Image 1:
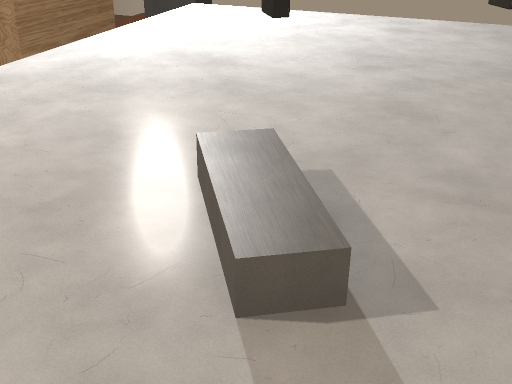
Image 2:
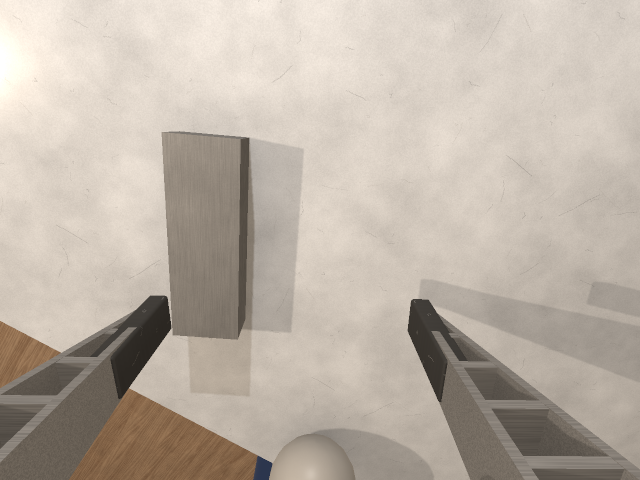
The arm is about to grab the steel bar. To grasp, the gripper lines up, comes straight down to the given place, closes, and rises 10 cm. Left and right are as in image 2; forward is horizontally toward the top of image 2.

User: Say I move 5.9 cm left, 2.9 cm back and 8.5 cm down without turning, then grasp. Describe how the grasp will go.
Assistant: It swings in the fingers, since they grip too far from its center of mass.
